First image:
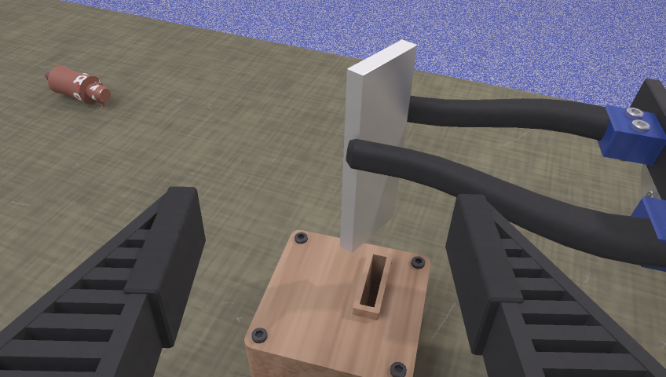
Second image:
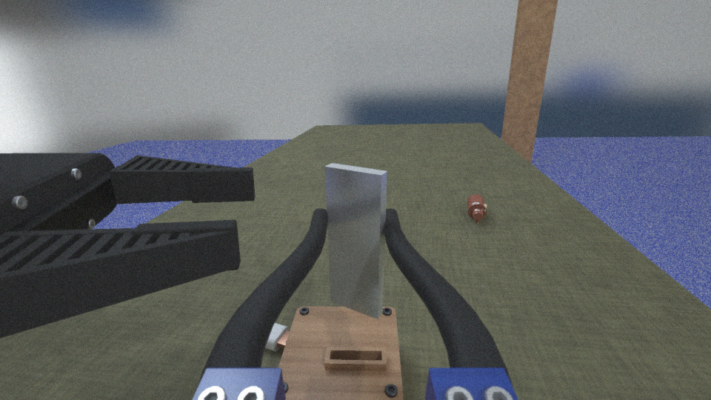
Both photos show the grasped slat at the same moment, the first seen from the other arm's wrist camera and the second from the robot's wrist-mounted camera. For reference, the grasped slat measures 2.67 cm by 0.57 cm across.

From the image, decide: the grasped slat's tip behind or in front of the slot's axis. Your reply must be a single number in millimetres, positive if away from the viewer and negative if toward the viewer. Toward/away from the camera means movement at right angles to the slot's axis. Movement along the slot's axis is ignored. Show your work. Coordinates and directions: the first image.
The first image: lower end at [367, 230], slot at [373, 279]
The second image: lower end at [356, 307], slot at [355, 355]
Let g be the gap along the axis, d the offset away from the first image's camera, and s the offset to the right in the first image
s ≈ -4.1 mm
In the first image it looks 18.0 mm out along the axis: 0.61 g + 0.79 d + 0.01 s = 18.0
In the second image it looks 1.4 mm across the axis (right is positive): 1.0 d + 0.04 s = 1.4
Solving: g = 27.5 mm, d = 1.6 mm
So: 1.6
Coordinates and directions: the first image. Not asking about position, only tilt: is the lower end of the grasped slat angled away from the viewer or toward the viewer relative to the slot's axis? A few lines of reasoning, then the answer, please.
If it were straight, the grasped slat would be seen about 43° from end-on
It's seen about 45° from end-on
Its rear end leans 45 - 43 = 2° away from the viewer, so its lower end points toward the viewer
So: toward
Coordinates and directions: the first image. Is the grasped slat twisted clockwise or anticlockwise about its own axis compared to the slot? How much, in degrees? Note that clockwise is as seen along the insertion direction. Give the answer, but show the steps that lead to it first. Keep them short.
Across its lower end, its midline runs from [362, 227] to [373, 234]
Matched to the slot, that would run from [360, 229] to [375, 232]
So it's rolled about 26° clockwise
So: clockwise, 26°
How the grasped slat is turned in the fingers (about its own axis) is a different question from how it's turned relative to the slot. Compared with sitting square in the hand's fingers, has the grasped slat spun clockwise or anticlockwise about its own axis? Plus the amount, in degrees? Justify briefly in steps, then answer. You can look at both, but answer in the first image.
Across its lower end, its midline runs from [362, 227] to [373, 234]
Square in the fingers, that would run from [360, 229] to [375, 232]
So it's rolled about 29° clockwise
So: clockwise, 29°
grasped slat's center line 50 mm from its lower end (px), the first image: [377, 120]
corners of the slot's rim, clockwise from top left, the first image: [373, 254], [386, 257], [374, 307], [359, 304]
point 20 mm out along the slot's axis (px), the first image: [377, 247]
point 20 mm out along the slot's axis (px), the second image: [354, 324]
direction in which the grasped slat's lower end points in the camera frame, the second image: [0.01, 0.93, 0.37]
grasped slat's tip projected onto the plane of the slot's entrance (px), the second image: [358, 348]
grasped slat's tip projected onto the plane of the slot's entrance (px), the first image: [364, 275]
